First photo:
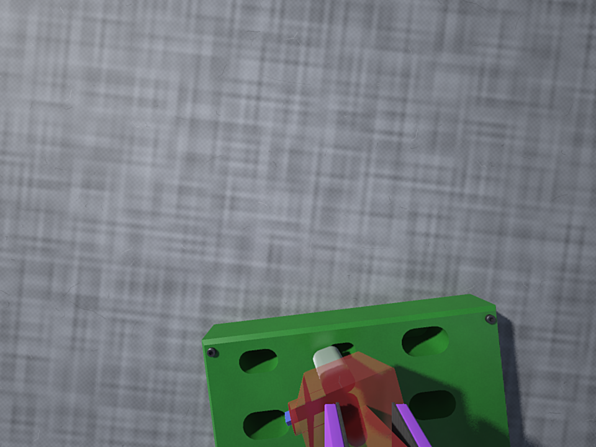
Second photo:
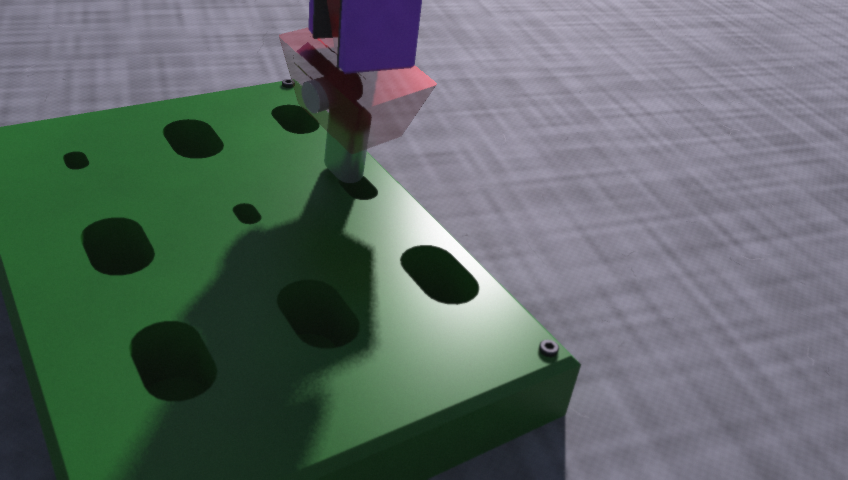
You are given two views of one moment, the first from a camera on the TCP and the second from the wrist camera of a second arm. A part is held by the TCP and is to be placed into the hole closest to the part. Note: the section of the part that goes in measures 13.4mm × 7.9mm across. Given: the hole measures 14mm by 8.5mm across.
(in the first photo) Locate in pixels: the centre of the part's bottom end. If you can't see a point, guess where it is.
[325, 355]
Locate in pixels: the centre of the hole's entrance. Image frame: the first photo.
[341, 351]
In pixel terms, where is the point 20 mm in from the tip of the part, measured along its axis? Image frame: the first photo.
[339, 384]
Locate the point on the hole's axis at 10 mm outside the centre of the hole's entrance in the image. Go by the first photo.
[346, 364]
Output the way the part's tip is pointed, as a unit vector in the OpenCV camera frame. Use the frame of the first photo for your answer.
[-0.15, -0.01, 0.99]
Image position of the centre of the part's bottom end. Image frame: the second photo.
[343, 169]
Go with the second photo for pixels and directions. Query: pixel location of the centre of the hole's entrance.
[358, 186]
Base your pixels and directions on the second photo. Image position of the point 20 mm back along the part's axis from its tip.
[350, 111]
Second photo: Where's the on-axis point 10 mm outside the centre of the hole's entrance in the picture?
[360, 155]
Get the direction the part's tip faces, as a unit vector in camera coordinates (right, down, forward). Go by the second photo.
[-0.17, 0.70, 0.69]
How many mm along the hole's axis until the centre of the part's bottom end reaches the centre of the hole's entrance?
1.1 mm
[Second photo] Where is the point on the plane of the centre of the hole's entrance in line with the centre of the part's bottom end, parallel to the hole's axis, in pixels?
[343, 172]
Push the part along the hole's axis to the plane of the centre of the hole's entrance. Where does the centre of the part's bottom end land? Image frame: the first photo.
[325, 354]
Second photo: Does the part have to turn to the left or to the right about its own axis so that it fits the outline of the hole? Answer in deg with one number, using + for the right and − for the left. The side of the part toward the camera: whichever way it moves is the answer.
-9
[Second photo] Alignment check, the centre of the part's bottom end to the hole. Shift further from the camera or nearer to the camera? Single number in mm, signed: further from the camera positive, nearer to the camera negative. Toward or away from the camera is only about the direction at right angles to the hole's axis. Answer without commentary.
-6.9
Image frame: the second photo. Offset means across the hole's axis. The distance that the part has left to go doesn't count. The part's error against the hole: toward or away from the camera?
Away
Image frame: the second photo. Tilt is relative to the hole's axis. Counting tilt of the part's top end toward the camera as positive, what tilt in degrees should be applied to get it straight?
-8°
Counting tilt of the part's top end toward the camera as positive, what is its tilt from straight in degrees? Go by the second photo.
8°
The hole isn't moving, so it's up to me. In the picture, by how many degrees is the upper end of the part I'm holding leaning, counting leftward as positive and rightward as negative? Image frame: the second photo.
-4°
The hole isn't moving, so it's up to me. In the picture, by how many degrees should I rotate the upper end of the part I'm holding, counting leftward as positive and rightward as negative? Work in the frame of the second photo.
4°
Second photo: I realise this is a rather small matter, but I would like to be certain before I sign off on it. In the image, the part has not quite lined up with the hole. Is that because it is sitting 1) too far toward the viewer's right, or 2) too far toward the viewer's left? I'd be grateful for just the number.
2
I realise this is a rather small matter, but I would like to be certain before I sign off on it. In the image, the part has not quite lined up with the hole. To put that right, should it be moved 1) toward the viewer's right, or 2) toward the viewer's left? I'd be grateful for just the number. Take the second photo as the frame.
1
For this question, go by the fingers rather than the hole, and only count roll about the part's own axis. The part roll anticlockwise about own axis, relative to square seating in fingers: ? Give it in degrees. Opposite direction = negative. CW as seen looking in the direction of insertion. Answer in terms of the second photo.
16
